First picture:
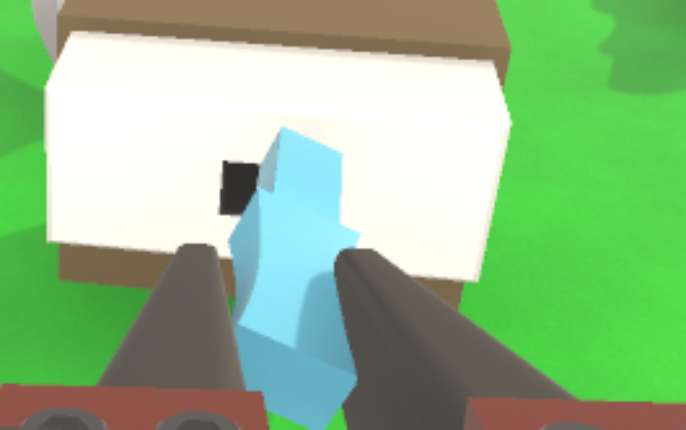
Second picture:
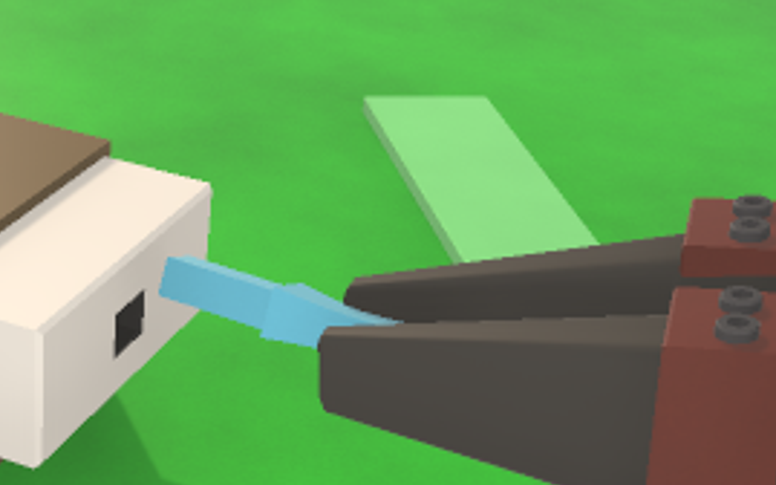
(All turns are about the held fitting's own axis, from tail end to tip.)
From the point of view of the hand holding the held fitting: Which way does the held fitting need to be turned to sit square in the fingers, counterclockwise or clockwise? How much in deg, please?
counterclockwise, 21°
